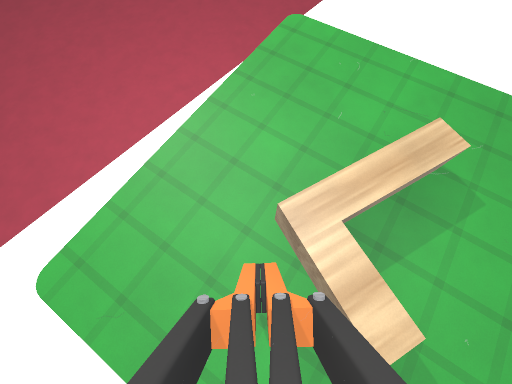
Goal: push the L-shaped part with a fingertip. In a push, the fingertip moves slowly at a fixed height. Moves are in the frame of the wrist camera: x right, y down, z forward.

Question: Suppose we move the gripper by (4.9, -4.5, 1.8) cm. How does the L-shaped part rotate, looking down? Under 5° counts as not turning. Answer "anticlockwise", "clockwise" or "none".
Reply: clockwise

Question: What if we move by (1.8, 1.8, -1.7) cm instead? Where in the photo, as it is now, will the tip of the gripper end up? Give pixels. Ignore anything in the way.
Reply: (295, 320)
